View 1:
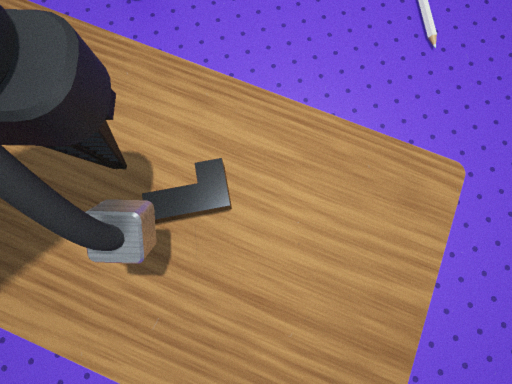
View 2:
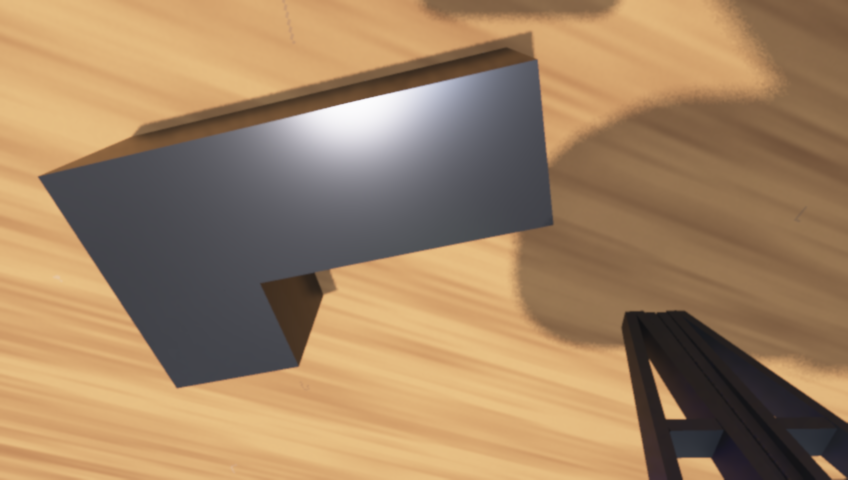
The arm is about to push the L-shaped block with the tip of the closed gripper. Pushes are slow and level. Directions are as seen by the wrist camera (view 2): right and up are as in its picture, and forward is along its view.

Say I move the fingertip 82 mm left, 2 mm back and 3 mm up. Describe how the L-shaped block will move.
It slides, and turns clockwise by about 30° (seen from above).
